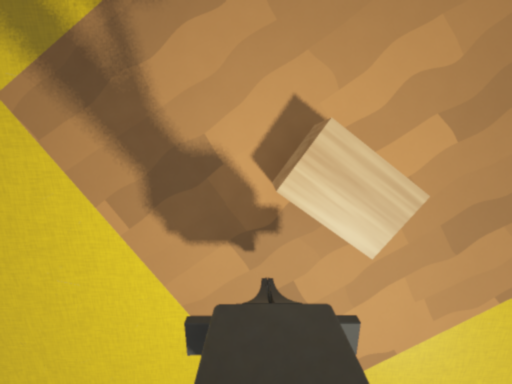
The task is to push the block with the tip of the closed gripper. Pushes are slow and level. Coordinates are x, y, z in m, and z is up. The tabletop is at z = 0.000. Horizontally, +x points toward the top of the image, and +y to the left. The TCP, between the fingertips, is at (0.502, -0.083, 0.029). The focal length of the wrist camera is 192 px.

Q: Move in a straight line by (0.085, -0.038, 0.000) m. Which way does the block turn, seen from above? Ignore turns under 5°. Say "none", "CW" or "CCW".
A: CW
